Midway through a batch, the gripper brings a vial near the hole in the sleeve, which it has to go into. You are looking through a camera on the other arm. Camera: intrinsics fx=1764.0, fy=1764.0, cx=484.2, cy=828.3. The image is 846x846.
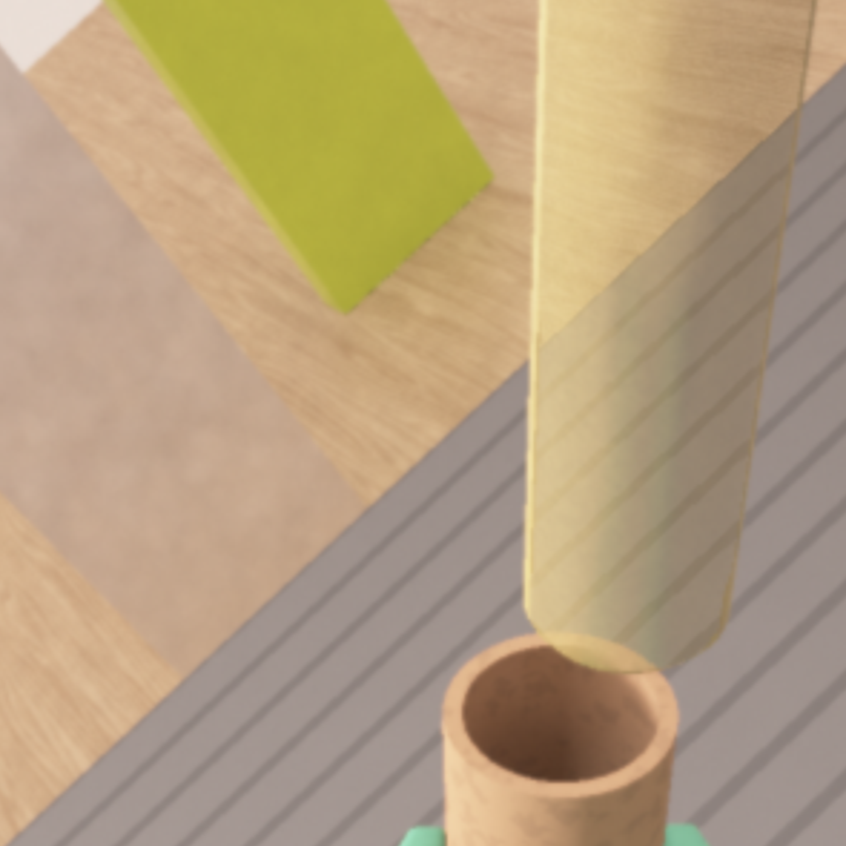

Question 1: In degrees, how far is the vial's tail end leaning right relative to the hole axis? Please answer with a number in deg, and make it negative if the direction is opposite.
0
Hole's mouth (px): [560, 711]
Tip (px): [626, 609]
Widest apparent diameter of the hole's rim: 198 px
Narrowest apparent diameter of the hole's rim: 138 px
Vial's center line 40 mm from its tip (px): [668, 106]
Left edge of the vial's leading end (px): [534, 604]
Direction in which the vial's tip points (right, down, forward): [0.00, 0.66, 0.75]
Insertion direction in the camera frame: [0.00, 0.67, 0.74]
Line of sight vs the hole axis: 46°
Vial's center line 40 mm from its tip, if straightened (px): [664, 104]
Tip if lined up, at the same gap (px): [564, 603]
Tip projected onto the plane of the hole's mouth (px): [618, 717]
